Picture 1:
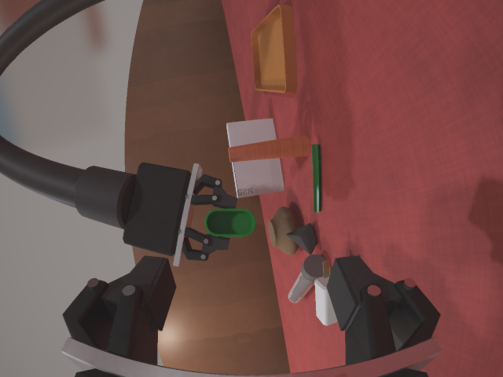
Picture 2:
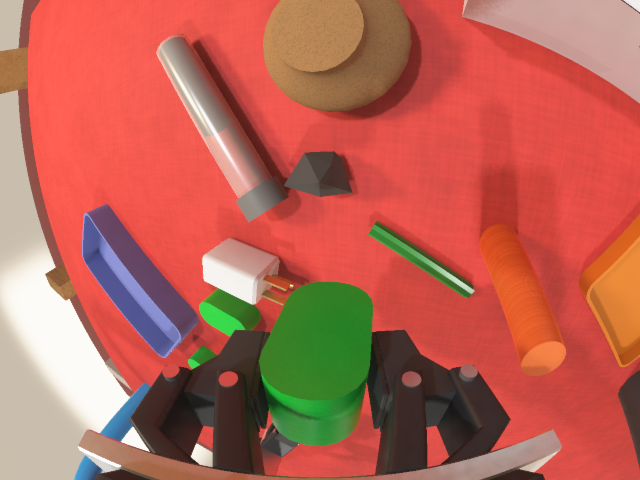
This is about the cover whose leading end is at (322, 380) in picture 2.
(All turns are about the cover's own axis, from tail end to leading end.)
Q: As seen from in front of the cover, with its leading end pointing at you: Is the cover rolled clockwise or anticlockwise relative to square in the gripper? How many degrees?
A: Anticlockwise, 11 degrees

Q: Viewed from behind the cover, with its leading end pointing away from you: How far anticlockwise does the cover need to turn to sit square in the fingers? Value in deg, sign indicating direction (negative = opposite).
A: 11

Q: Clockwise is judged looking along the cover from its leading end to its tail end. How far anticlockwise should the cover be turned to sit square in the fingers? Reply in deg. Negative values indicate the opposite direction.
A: -11

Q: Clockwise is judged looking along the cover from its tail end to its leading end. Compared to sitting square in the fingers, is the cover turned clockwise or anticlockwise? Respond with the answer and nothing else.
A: Clockwise
